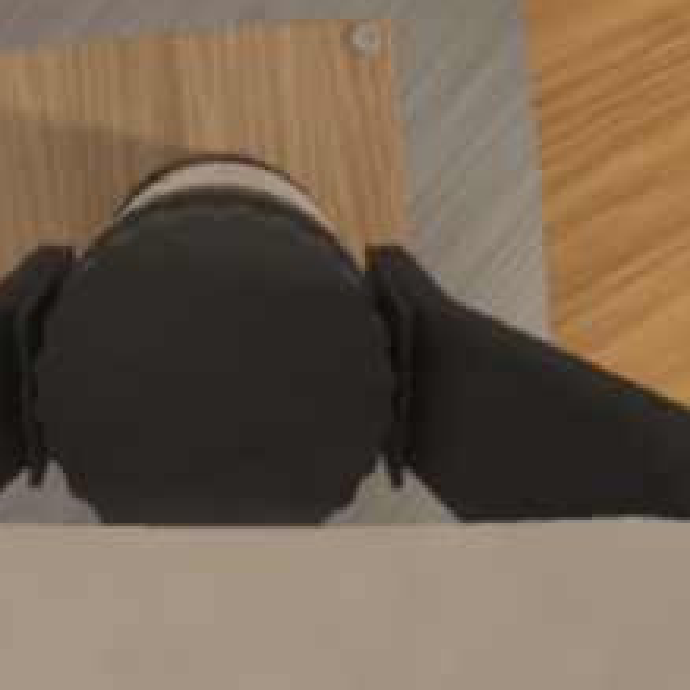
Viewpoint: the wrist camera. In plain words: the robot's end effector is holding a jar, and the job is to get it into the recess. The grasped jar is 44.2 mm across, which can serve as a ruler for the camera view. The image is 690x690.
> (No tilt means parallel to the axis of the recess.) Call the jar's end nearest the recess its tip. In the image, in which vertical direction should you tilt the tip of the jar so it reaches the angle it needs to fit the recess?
Down
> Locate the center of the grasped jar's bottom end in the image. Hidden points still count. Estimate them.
[222, 272]
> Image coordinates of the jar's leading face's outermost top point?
[222, 170]
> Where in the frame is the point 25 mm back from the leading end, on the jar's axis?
[221, 297]
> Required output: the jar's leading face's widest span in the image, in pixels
205
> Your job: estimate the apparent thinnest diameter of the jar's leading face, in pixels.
200
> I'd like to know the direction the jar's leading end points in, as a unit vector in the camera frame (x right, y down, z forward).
[0.00, -0.20, 0.98]
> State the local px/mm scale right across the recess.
5.0
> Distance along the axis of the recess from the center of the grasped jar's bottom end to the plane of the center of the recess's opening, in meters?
Hard to tell when looking along the axis: probably 0.0000 to 0.0130 m. A side view would help.
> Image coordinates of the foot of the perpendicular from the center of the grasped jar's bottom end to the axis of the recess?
[216, 273]
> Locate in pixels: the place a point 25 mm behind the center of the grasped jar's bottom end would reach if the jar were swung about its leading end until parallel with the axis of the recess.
[218, 282]
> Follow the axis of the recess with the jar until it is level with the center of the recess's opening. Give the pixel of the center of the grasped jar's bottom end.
[224, 270]
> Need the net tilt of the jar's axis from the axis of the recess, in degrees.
6.0
